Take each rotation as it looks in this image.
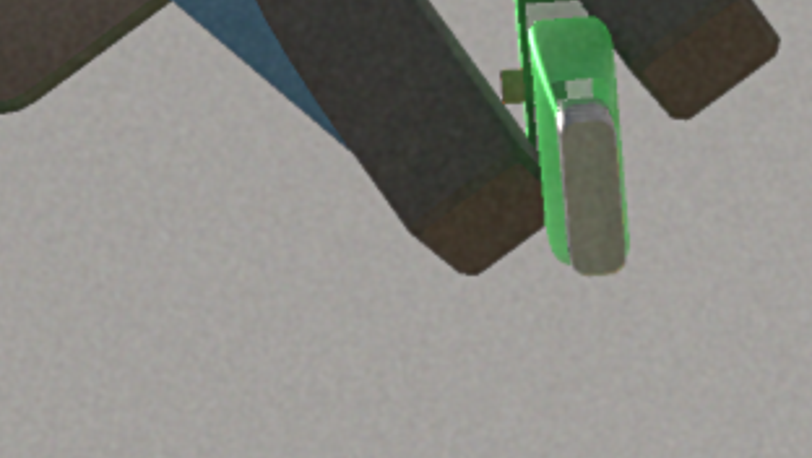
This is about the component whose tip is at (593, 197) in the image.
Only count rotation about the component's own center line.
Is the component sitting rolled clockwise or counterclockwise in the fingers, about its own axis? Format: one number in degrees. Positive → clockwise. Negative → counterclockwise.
32
